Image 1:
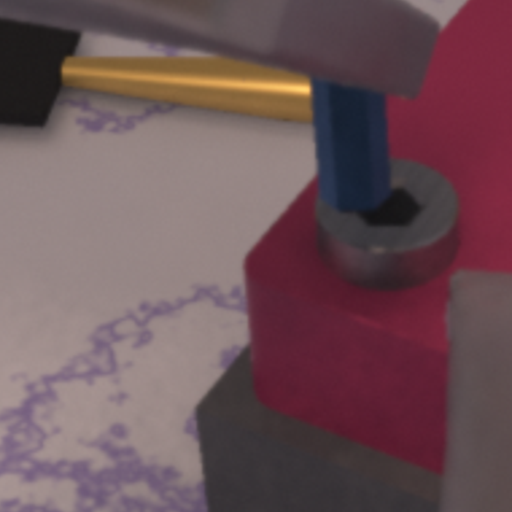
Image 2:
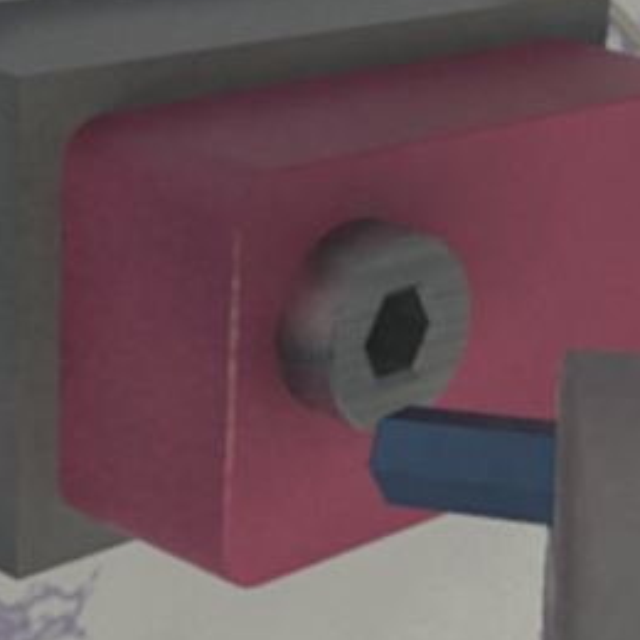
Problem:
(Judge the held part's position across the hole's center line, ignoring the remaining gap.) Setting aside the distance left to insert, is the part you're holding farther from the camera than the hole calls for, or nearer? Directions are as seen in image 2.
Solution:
Nearer
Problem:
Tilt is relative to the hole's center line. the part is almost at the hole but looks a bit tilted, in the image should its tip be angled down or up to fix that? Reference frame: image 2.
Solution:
its tip should be angled up.
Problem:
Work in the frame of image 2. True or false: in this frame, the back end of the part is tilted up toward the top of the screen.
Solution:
True
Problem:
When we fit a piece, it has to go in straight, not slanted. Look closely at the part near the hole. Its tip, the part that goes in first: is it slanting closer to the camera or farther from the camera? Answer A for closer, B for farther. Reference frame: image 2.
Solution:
A
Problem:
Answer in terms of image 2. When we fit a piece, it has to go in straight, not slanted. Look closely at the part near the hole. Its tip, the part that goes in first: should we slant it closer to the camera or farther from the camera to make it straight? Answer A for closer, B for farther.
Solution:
B
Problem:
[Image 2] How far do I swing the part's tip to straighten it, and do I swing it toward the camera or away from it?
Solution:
6°, away from the camera
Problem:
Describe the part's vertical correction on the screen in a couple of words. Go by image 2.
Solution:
Move it up
